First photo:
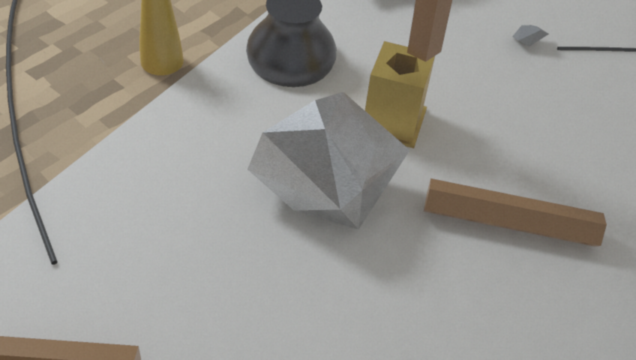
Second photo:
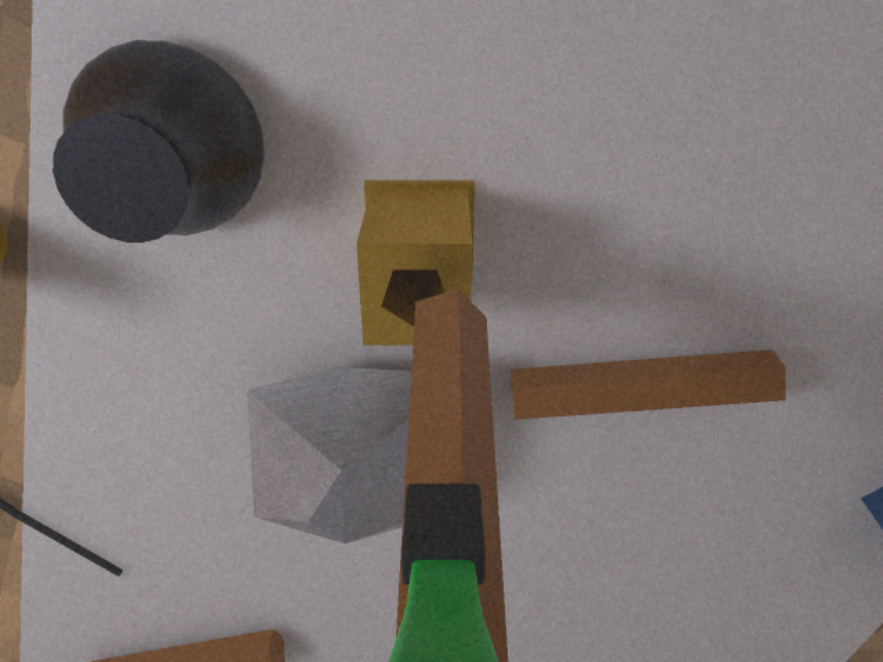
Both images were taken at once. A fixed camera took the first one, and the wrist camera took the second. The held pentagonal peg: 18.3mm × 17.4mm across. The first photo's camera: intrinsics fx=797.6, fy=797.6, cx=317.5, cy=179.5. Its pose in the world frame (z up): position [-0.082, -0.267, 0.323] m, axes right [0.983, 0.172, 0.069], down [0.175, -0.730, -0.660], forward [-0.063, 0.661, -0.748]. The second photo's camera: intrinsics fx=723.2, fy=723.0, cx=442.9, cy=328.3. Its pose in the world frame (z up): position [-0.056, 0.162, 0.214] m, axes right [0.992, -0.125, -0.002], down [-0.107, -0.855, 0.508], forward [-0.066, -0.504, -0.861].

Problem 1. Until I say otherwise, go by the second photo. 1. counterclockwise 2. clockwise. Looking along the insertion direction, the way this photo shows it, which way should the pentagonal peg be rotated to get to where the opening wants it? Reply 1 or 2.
2
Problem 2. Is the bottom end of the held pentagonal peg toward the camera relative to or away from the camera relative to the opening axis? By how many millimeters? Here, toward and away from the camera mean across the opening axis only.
toward, 1.0 mm
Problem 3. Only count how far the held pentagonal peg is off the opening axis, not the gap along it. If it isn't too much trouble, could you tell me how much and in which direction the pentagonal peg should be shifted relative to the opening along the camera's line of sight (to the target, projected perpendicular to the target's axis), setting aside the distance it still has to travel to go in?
1.0 mm away from the camera
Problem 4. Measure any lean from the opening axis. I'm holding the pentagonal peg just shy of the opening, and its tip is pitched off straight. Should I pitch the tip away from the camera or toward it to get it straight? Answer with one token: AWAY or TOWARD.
AWAY
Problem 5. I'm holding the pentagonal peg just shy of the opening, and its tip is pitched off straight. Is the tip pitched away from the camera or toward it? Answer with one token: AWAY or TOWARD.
TOWARD
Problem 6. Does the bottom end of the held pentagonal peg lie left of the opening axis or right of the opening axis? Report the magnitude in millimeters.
right, 8.6 mm
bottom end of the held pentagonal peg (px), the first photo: (423, 48)
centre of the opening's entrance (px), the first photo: (403, 63)
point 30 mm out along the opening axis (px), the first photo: (412, 19)
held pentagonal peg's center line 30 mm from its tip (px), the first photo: (431, 7)
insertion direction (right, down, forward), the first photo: [-0.07, 0.66, 0.75]
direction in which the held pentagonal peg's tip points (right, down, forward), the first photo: [-0.02, 0.54, 0.84]
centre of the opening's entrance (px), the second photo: (415, 296)
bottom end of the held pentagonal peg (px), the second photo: (448, 318)
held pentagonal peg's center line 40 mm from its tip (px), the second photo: (447, 439)
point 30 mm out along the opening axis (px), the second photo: (410, 357)
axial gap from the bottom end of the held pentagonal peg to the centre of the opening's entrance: 13.1 mm
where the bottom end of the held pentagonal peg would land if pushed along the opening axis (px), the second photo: (447, 294)
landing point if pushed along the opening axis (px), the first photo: (419, 67)
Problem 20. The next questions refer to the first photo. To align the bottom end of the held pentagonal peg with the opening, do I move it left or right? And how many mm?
left, 8.7 mm
